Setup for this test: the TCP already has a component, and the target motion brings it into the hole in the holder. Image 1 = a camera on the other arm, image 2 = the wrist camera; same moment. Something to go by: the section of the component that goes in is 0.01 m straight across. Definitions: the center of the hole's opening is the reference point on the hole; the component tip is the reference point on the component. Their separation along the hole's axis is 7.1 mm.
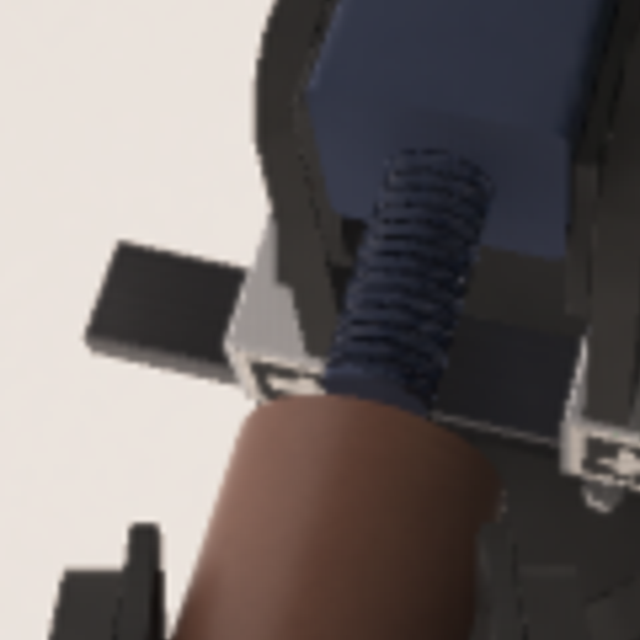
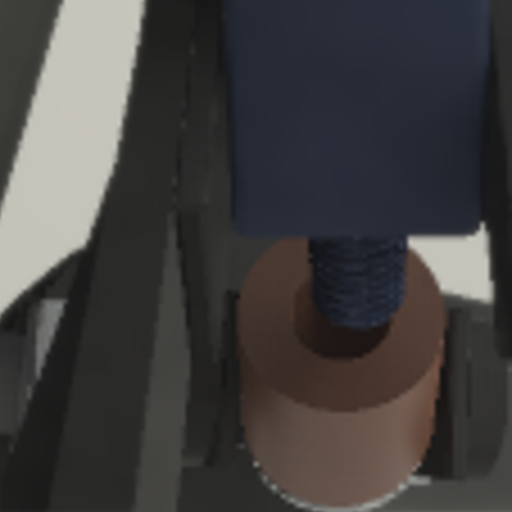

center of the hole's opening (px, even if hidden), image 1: (370, 468)
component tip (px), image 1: (374, 399)
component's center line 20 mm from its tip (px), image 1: (437, 191)
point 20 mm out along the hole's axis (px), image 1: (429, 267)
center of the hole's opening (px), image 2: (341, 313)
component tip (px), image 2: (358, 290)
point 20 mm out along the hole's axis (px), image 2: (345, 206)
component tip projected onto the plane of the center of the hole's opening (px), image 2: (356, 326)
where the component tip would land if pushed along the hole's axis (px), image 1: (352, 473)
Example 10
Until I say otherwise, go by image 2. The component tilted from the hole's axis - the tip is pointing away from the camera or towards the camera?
towards
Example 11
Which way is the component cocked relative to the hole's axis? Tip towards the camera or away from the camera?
towards
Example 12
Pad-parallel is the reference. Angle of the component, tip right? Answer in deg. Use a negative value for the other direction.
0
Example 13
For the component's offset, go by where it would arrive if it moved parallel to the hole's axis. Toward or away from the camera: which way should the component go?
Away from the camera
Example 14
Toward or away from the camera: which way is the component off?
Toward the camera
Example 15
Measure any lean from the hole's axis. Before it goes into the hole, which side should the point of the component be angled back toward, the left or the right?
It should be angled back toward the left.
